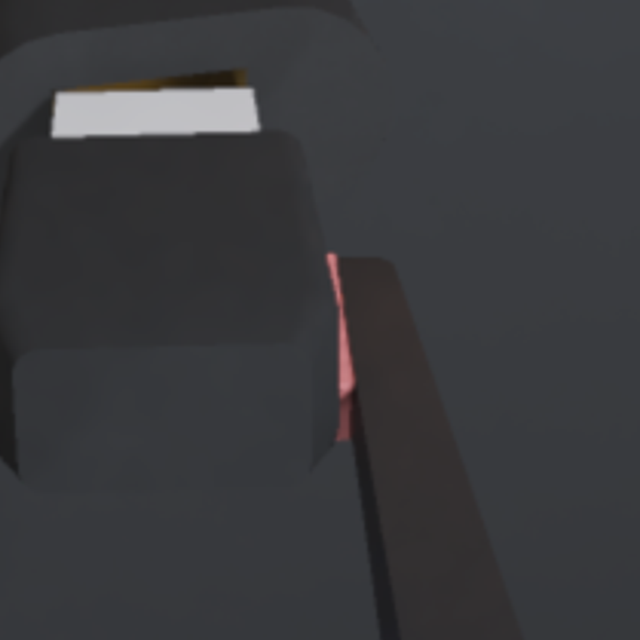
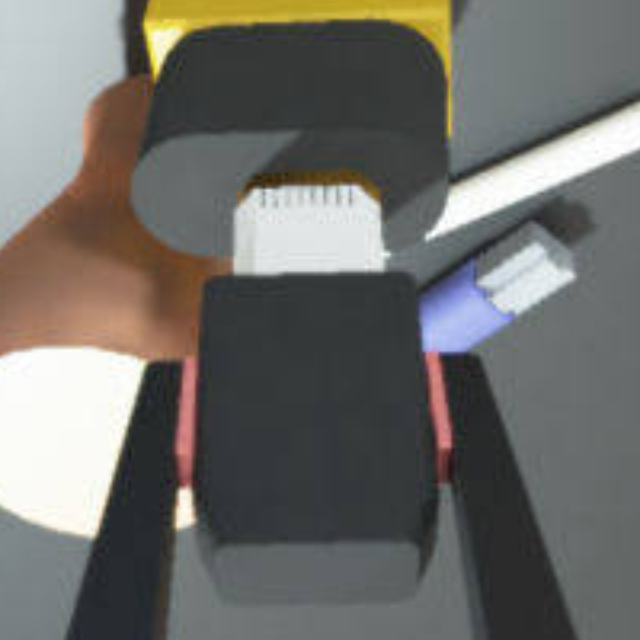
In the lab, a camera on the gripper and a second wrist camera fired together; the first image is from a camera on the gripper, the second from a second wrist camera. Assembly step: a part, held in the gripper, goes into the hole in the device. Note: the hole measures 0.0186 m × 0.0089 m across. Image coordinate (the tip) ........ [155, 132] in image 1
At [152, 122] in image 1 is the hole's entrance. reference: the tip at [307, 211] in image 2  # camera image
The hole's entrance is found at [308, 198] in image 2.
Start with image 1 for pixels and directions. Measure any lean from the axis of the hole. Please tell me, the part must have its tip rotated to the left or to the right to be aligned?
To the left.
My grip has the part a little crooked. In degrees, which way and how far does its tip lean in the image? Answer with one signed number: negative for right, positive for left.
-4°
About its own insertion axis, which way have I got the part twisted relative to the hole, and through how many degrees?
Clockwise, through 4 degrees.
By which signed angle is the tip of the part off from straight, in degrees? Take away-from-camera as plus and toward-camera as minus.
+3°
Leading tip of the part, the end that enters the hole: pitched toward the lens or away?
Away
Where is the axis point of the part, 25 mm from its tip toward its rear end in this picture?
[158, 242]
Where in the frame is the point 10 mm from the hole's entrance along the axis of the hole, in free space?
[162, 164]
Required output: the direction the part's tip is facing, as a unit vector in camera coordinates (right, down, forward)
[0.00, -0.38, 0.93]
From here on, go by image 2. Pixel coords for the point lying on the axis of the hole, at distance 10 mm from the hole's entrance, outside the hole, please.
[303, 249]
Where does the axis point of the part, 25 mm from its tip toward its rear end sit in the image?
[311, 357]
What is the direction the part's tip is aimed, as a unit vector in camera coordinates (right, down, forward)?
[-0.01, -0.71, 0.70]
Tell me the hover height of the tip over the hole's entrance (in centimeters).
0.26
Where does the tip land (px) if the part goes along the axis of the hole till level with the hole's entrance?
[308, 198]
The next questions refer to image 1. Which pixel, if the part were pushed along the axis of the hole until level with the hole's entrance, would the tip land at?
[153, 122]
